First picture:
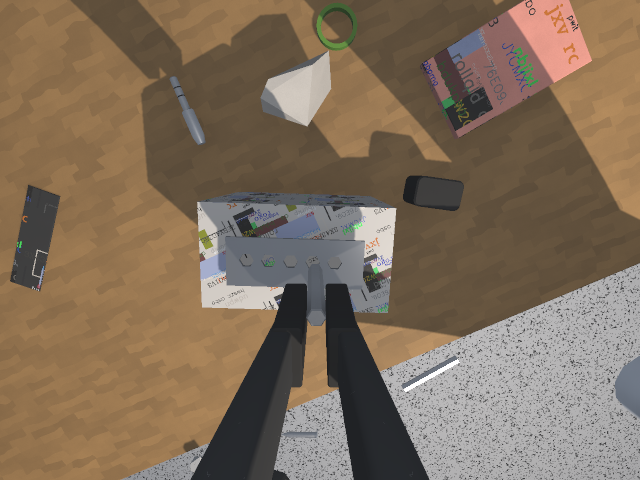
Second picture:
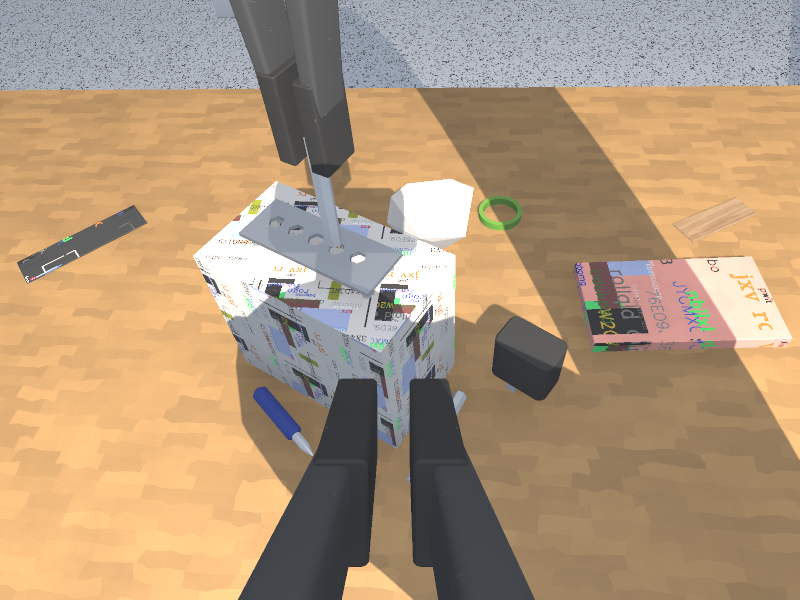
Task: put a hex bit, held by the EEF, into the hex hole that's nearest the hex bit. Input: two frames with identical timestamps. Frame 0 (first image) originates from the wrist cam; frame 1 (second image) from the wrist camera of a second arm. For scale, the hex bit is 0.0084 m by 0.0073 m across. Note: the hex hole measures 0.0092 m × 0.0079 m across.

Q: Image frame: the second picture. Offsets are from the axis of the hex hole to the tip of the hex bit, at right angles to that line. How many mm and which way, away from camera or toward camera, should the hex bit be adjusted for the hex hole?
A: 3 mm away from the camera.
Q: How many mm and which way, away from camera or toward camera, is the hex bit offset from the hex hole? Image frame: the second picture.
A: 3 mm toward the camera.
